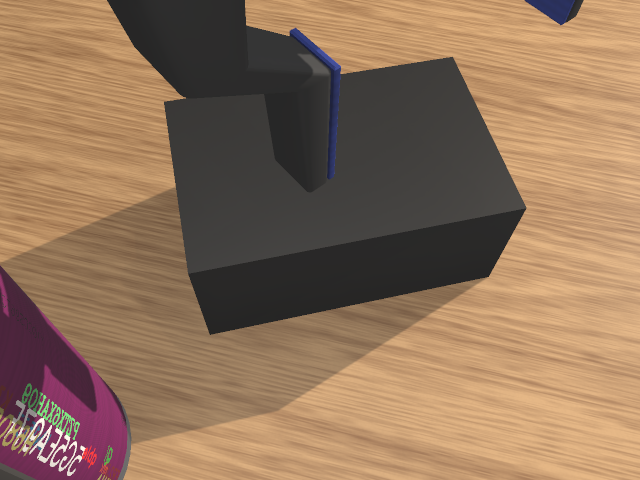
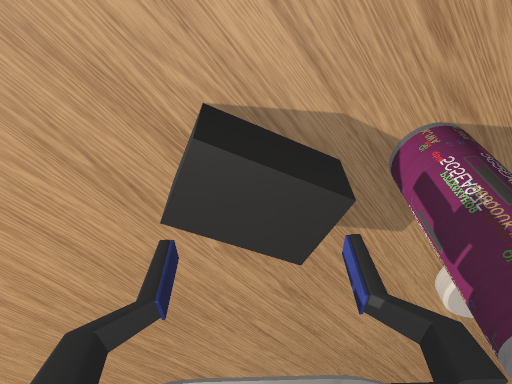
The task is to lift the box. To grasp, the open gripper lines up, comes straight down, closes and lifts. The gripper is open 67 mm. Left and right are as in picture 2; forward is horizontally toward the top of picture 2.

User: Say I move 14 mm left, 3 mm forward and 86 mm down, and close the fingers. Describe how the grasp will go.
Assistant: It slips out as the fingers close.
